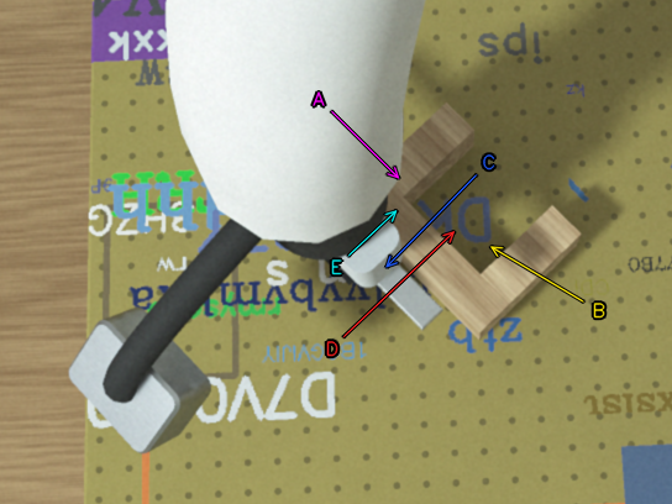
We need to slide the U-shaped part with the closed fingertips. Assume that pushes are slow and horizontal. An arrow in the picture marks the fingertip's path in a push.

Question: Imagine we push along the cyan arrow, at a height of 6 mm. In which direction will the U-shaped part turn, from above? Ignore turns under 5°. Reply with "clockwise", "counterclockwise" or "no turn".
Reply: clockwise
